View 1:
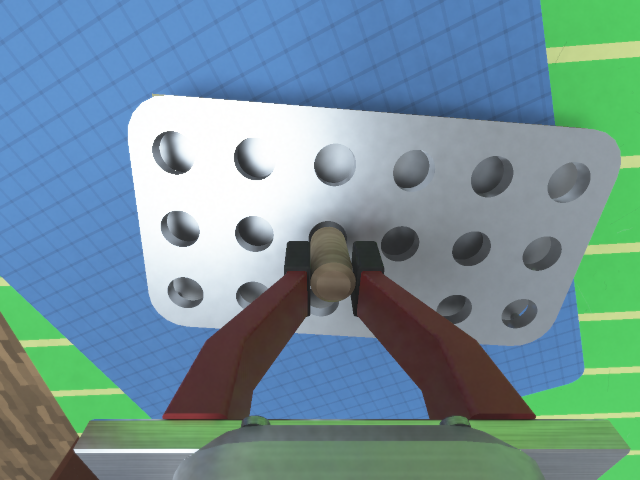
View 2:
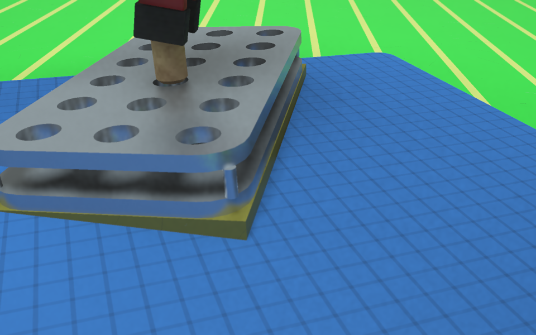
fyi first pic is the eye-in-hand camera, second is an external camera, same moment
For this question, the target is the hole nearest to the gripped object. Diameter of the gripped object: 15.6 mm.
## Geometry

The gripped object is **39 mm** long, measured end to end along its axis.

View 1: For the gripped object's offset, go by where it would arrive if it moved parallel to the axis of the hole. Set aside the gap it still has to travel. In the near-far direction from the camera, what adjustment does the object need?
Move it nearer the camera.
